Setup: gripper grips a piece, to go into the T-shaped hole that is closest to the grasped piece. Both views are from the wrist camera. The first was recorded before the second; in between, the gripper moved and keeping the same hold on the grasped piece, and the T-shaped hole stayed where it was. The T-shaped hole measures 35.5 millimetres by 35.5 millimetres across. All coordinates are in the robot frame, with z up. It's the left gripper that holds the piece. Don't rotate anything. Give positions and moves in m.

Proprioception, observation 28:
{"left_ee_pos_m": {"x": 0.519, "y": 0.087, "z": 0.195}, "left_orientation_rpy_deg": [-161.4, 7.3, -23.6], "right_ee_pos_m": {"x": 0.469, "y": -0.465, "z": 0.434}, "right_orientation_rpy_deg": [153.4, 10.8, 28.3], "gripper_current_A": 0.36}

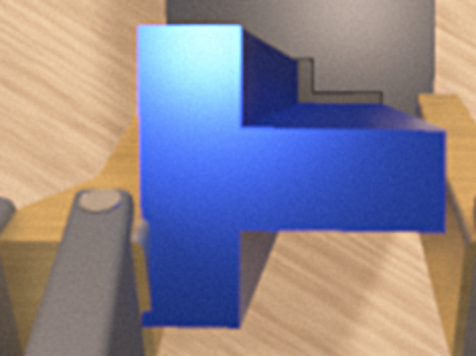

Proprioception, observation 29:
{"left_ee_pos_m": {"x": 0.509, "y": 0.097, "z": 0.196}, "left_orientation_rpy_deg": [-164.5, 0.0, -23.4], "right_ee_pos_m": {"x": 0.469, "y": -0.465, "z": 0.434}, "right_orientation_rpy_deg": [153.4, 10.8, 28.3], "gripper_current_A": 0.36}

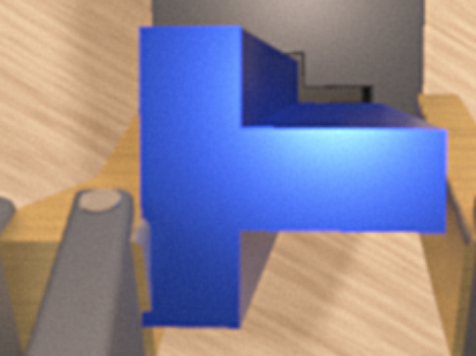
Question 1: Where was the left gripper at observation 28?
{"x": 0.519, "y": 0.087, "z": 0.195}
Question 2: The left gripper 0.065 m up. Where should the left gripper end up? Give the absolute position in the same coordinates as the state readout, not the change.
{"x": 0.509, "y": 0.097, "z": 0.261}
